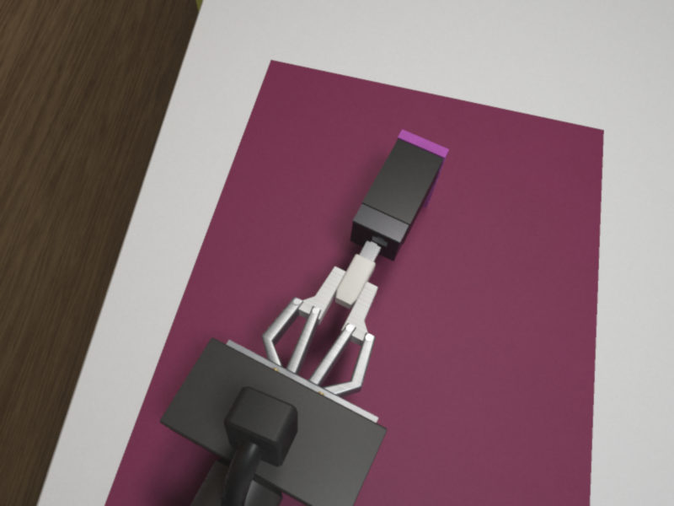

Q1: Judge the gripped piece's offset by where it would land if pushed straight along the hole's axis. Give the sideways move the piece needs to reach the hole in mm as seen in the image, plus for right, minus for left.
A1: +2.7 mm
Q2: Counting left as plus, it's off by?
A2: 2.7 mm
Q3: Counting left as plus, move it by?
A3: -2.7 mm
